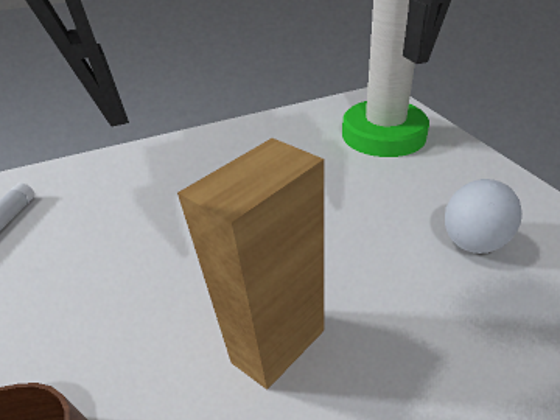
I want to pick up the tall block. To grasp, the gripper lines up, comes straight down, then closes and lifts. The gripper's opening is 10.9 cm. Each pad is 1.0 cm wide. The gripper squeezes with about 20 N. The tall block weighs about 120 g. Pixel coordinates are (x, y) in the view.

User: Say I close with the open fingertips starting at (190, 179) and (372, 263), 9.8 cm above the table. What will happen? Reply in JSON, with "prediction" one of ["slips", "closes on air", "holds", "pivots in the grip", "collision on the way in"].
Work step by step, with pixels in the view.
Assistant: Way in: clear.
The fingers overlap it by 2.6 cm from their tips.
Width at the pads: 3.0 cm
Once gripped, the pads press on it head-on.
Weight: about 120 g
Center of mass: (269, 279), 0.7 cm horizontally from the middle of where it's gripped
The pads can hold that.
Answer: {"prediction": "holds"}
